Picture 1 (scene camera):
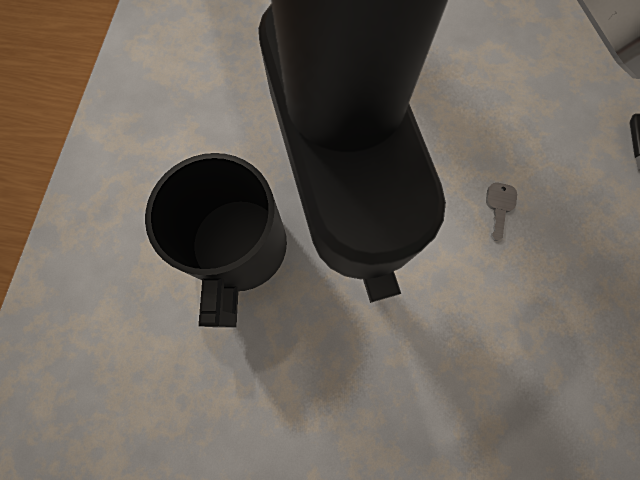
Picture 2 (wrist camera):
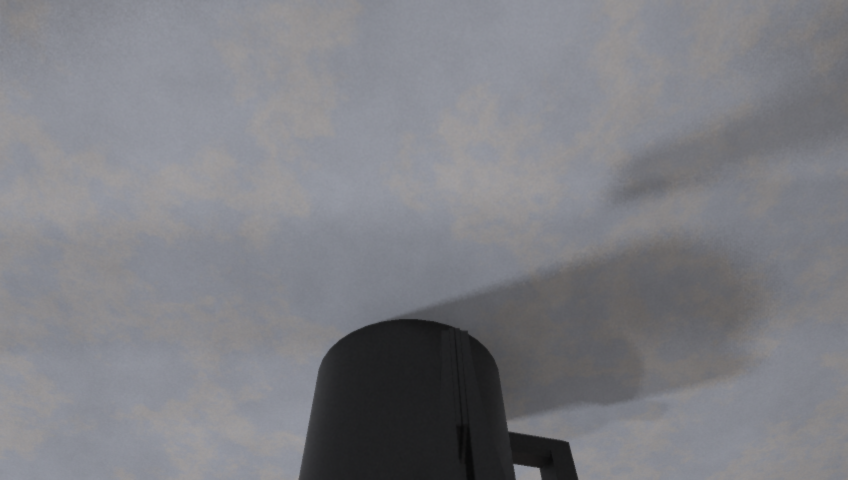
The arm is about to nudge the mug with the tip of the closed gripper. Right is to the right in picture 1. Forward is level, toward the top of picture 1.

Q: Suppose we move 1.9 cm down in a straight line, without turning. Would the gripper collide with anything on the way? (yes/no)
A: no
